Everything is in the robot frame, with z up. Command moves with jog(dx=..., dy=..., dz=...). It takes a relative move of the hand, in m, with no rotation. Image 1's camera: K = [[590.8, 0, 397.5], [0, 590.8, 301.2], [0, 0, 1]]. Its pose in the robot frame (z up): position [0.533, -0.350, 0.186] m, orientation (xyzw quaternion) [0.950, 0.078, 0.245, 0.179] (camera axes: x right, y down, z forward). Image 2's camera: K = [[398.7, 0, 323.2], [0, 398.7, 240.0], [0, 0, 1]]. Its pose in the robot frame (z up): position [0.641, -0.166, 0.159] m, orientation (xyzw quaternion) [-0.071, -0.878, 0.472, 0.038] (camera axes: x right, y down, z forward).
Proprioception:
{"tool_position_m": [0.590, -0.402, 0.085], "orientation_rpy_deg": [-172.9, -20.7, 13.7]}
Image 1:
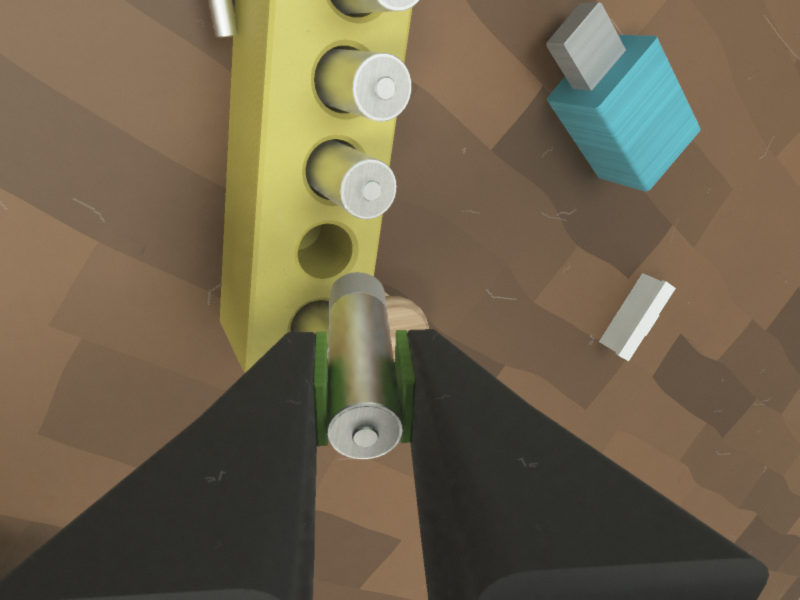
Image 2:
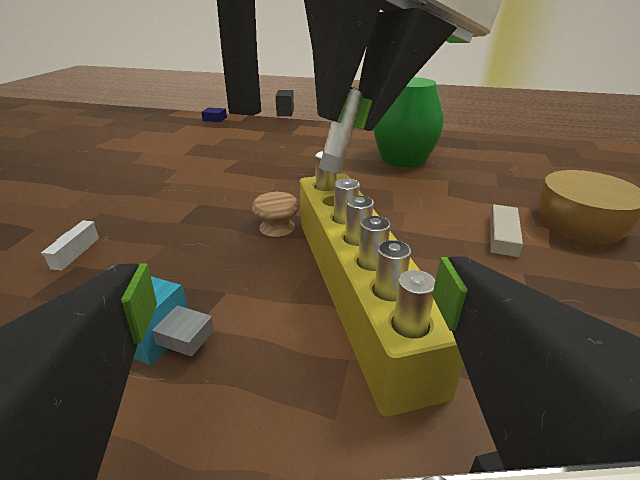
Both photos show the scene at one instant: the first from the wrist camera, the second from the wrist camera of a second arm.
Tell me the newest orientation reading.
[-172.9, -20.7, 13.7]
